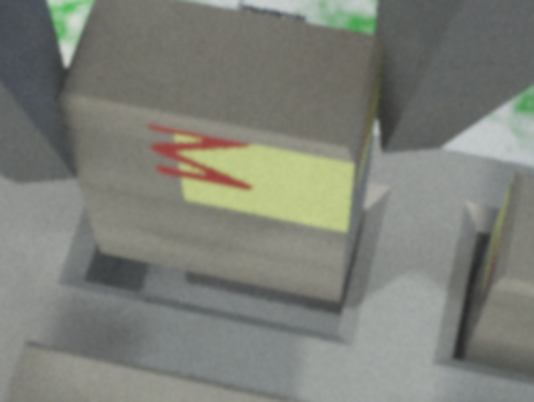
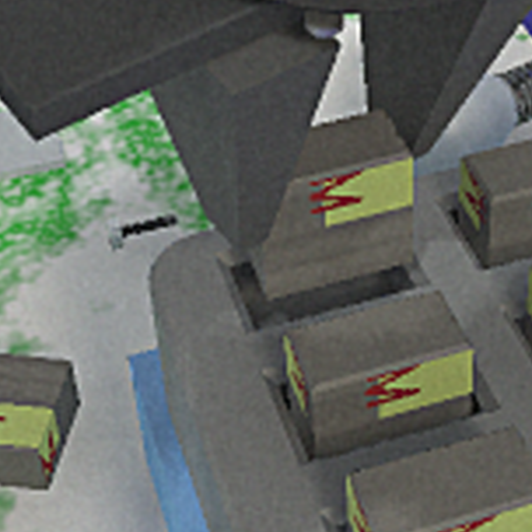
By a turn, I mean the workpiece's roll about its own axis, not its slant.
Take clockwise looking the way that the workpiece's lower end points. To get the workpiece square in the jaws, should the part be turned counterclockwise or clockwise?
counterclockwise

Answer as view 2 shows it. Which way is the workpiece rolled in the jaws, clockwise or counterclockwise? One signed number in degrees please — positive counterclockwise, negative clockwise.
-19
